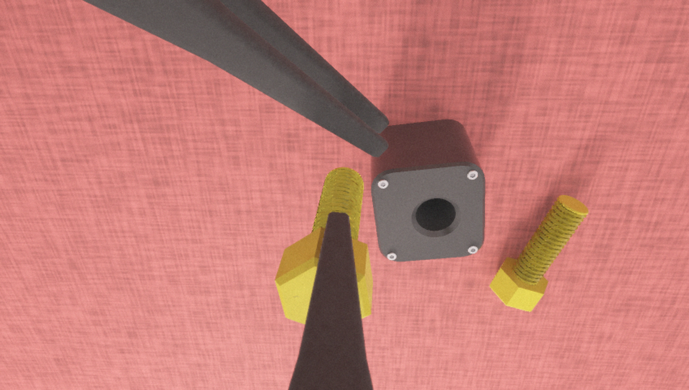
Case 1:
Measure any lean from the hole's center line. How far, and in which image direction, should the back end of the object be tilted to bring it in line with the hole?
2° to the right
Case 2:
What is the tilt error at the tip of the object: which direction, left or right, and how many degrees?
Right, 2°
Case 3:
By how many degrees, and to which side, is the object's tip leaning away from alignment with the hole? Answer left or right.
2 degrees, right
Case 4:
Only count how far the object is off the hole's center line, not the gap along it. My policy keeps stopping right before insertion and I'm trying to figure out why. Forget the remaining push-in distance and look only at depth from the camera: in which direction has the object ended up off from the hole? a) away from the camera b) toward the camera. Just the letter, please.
b
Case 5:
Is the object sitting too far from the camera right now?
No
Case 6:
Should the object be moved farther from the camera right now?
Yes
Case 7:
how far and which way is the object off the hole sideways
36.3 mm left
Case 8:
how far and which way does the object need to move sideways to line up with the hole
36.3 mm right
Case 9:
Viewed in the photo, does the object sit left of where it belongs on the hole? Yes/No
Yes
